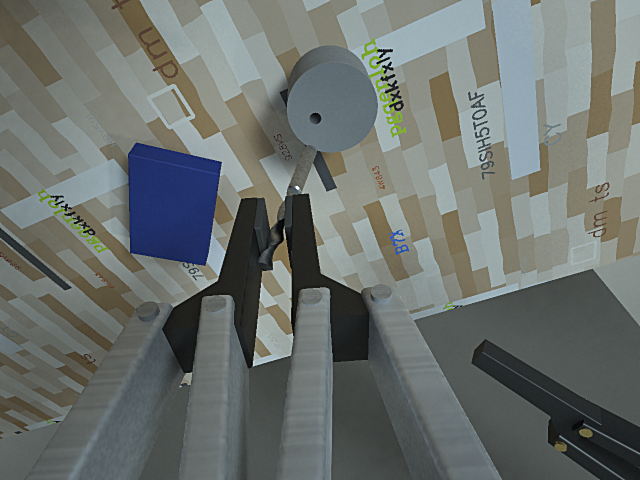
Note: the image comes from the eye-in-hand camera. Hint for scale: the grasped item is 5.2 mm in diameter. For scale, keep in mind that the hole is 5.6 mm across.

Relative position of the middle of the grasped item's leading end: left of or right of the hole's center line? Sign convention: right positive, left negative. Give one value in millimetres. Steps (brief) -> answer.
Leading end at (310, 150), hole at (315, 118)
Gap along the axis ≈ 31.0 mm
Pushed straight in, it lands at (308, 119)
Its miss has a component of 6.6 px left
Scale that way ≈ 2.15 px/mm
Offset = 6.6 / 2.15 = 3.1 mm
=> -3.1
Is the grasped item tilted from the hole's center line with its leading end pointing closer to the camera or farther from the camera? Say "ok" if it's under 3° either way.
ok
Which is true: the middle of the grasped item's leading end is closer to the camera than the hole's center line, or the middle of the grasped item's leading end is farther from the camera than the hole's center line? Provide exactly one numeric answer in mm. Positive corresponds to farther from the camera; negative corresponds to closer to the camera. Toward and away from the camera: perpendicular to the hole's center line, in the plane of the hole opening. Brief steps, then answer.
Leading end at (310, 150), hole at (315, 118)
Gap along the axis ≈ 31.0 mm
Pushed straight in, it lands at (308, 119)
Its miss has a component of 0.6 px farther from the camera
Scale that way ≈ 2.09 px/mm
Offset = 0.6 / 2.09 = 0.3 mm
=> 0.3
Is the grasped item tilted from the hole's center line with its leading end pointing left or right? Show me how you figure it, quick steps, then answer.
Leading end at (310, 150)
50 mm back along its center line: (280, 227)
If it were straight, that would be at (315, 223)
The difference has a component of 35.4 px left
At about 3.19 px/mm, that's 35.4 / 3.19 = 11.1 mm
Its back end leans asin(11.1 / 50) = 13° that way, so its leading end points right
=> right
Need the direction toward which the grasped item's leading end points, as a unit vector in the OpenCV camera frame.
[0.18, -0.66, 0.73]
